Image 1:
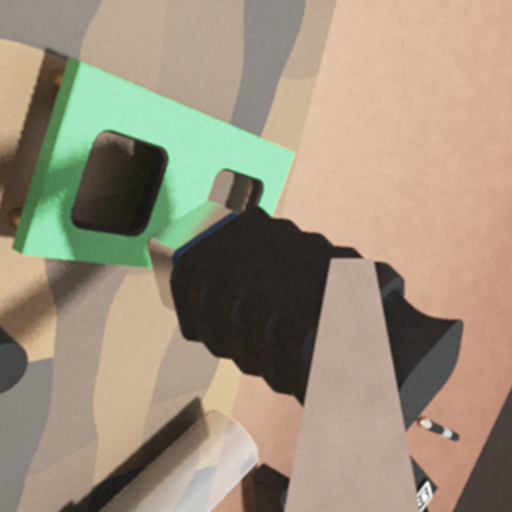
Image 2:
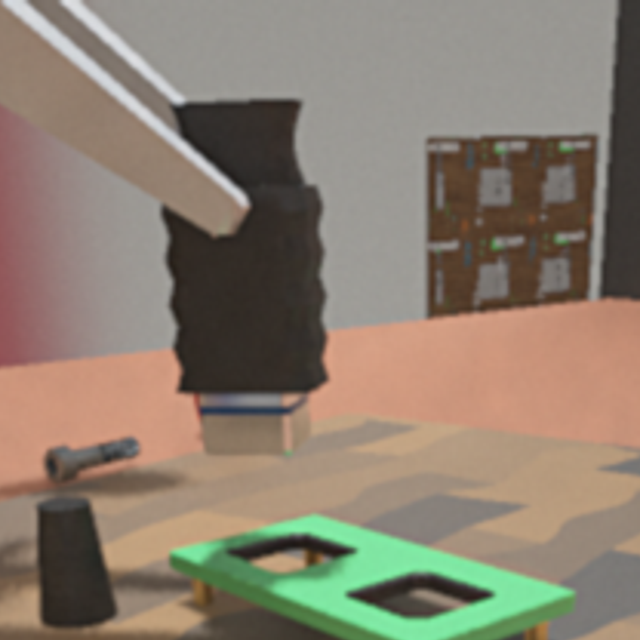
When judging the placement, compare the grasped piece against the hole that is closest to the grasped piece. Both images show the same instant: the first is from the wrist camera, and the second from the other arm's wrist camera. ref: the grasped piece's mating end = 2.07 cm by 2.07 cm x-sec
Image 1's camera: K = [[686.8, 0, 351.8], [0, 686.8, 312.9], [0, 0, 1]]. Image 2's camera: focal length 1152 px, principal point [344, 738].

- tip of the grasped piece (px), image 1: [185, 252]
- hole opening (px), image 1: [122, 186]
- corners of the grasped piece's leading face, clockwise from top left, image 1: [145, 240], [208, 199], [219, 263], [162, 305]
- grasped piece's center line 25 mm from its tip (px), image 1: [264, 293]
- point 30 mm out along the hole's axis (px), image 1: [207, 227]
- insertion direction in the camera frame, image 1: [-0.81, -0.40, 0.43]
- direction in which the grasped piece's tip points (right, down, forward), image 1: [-0.81, -0.40, 0.43]
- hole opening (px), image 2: [291, 551]
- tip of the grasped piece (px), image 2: [258, 445]
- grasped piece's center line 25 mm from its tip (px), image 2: [250, 329]
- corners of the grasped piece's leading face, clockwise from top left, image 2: [203, 454], [228, 436], [310, 437], [289, 455]
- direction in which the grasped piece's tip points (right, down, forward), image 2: [0.03, 0.90, 0.44]
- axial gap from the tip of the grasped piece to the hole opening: 26 mm
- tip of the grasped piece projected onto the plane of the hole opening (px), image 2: [265, 557]
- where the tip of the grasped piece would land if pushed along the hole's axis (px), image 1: [112, 215]
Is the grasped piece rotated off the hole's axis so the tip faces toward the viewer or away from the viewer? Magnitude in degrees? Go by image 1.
0.0°
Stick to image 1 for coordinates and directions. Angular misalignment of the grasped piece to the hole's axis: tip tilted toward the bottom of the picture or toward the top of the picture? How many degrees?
0.0°
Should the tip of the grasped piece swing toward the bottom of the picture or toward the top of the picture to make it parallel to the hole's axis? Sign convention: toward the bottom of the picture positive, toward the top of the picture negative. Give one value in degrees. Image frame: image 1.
0.0
